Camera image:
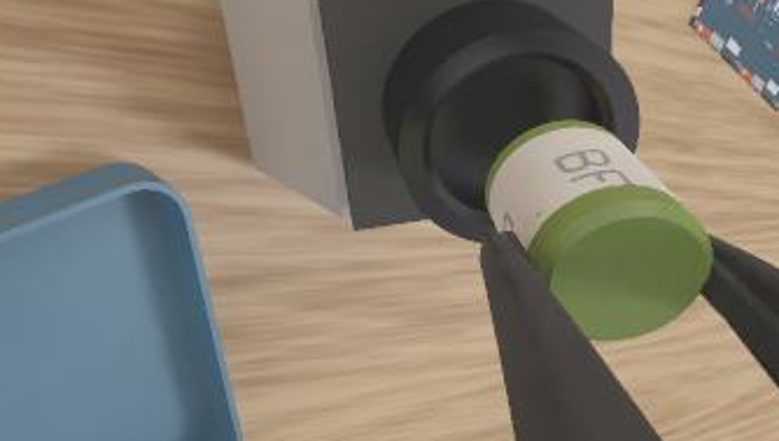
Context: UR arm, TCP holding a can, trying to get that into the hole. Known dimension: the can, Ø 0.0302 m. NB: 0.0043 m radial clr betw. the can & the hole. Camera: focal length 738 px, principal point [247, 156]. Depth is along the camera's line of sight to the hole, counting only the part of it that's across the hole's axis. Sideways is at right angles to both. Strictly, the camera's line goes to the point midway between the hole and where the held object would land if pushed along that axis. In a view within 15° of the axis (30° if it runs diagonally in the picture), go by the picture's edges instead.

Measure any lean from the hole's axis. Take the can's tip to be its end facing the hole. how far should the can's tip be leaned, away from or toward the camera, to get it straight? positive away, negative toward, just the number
+2.3°

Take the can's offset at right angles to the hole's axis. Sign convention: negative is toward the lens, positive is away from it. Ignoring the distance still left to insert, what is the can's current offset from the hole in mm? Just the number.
6.1

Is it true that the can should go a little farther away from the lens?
No

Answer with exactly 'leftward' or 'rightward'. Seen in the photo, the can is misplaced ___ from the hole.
rightward

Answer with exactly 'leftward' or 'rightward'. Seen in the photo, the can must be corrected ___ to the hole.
leftward

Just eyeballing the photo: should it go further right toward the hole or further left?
It should go further left.
